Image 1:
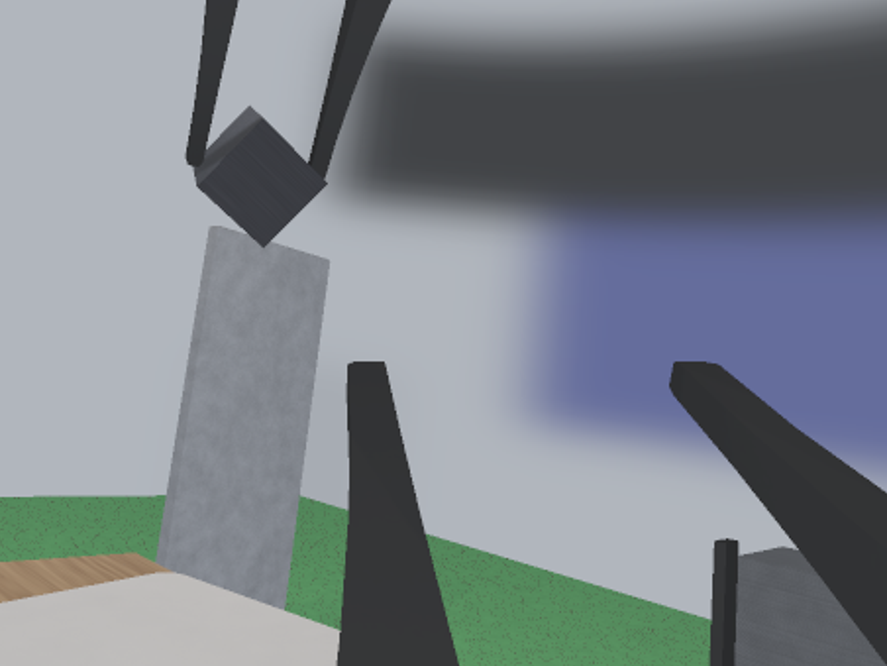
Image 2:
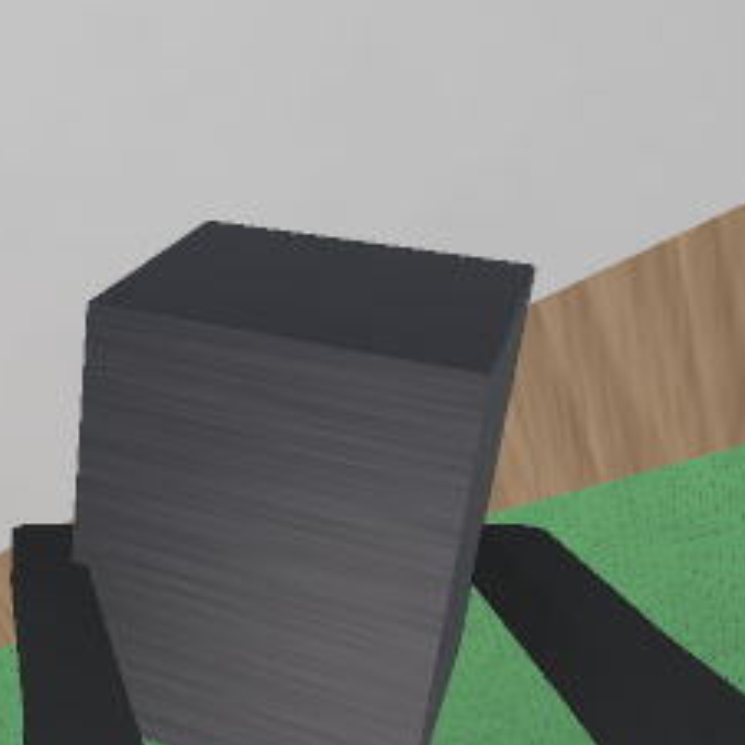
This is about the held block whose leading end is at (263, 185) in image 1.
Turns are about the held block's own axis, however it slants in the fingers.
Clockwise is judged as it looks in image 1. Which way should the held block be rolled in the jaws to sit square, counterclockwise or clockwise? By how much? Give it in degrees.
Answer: counterclockwise, 32 degrees
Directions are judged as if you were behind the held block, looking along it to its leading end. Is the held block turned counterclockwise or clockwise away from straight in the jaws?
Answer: counterclockwise
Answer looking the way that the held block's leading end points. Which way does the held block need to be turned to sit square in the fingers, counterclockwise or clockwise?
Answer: clockwise
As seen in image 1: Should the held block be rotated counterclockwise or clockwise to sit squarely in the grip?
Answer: counterclockwise
